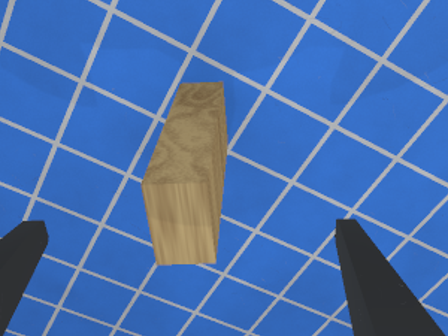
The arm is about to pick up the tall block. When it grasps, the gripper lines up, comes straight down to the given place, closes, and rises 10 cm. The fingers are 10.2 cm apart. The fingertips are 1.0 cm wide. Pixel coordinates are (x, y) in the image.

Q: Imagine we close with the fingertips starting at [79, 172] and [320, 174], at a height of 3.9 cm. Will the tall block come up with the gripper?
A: Yes
